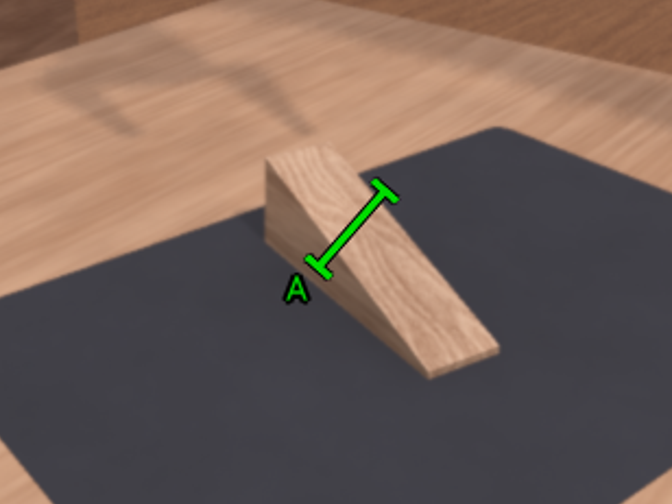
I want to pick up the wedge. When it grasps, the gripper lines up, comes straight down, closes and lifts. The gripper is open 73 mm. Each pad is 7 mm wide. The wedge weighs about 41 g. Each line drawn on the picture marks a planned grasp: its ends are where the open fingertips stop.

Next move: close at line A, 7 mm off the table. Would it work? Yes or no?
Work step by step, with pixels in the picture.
Open fingertips: [318, 267] and [384, 190]
Way in: a finger hits the wedge at [314, 221].
Answer: No
